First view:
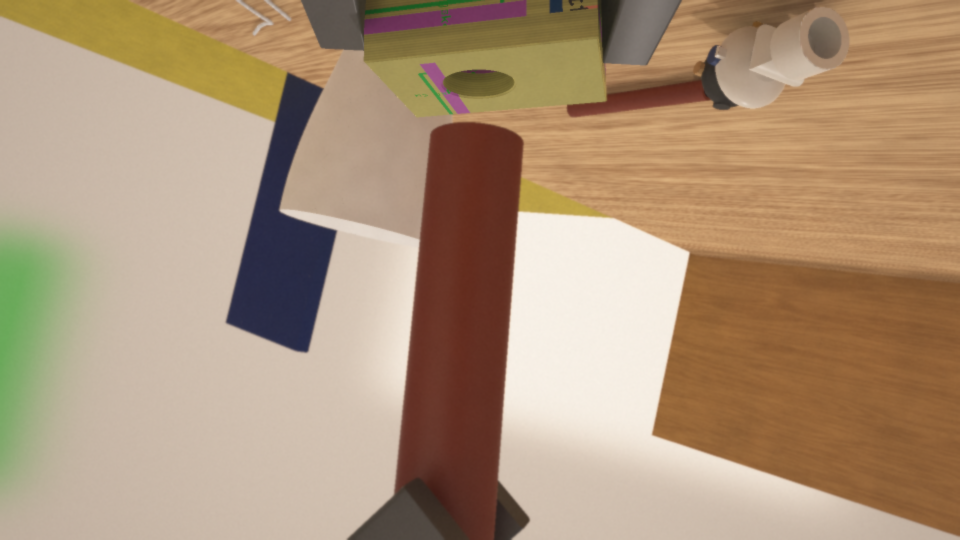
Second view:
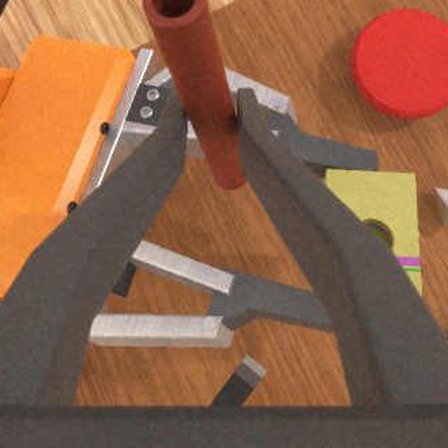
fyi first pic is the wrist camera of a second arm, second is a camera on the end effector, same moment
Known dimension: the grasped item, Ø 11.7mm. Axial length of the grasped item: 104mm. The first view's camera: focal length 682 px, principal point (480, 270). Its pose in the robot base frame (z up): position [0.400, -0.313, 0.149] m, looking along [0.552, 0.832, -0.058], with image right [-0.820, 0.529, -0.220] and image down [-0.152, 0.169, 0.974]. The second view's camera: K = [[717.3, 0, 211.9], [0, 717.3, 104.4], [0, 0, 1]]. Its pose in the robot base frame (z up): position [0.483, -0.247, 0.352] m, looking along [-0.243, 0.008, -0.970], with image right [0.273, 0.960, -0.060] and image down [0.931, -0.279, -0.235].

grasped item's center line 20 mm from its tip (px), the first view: (462, 299)
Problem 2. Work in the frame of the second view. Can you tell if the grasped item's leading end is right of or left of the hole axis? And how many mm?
48.4 mm left
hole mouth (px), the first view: (478, 84)
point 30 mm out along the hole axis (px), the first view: (479, 233)
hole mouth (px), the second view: (372, 238)
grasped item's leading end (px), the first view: (476, 140)
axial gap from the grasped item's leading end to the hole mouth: 26.8 mm
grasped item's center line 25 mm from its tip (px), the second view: (222, 145)
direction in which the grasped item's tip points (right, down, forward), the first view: [0.08, -0.98, 0.17]
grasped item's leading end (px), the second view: (231, 172)
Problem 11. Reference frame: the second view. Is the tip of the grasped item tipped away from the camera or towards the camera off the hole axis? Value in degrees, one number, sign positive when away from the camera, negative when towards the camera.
5
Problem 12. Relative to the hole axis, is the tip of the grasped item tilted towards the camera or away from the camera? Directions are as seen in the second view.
away
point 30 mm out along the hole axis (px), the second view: (387, 209)
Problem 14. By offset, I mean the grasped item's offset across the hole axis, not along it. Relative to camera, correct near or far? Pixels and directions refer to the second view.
Near
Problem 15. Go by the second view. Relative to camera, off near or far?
Far
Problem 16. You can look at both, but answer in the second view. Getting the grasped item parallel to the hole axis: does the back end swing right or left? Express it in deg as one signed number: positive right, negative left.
3
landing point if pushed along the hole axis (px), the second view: (233, 200)
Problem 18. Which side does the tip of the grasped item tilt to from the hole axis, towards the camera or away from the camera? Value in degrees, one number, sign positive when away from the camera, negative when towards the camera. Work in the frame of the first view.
3
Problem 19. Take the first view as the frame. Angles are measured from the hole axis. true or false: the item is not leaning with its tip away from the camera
false
